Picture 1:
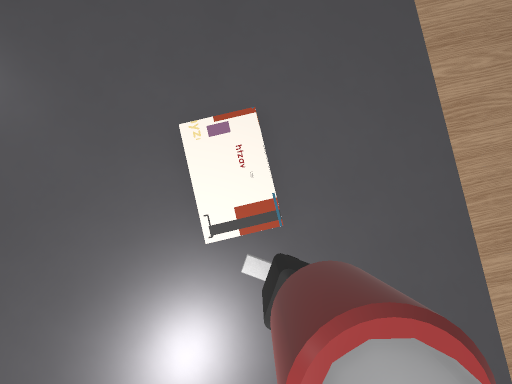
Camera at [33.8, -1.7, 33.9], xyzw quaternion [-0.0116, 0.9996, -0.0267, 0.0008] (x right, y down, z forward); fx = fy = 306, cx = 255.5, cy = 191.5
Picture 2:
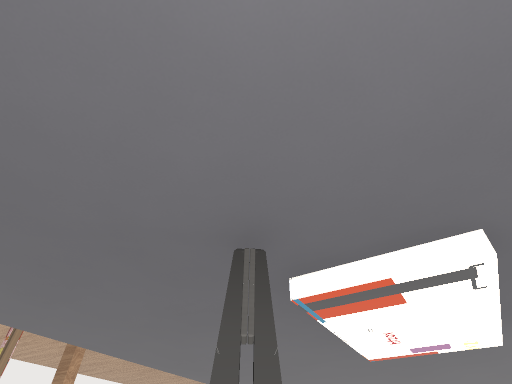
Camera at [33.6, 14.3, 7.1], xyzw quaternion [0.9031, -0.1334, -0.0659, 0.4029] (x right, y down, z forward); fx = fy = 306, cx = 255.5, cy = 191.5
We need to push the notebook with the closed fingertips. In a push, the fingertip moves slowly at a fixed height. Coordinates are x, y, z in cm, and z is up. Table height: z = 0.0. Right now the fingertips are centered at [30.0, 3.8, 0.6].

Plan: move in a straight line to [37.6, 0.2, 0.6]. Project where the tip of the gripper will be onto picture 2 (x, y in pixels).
[439, 269]

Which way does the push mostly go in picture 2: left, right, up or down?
right

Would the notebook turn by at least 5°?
Yes.
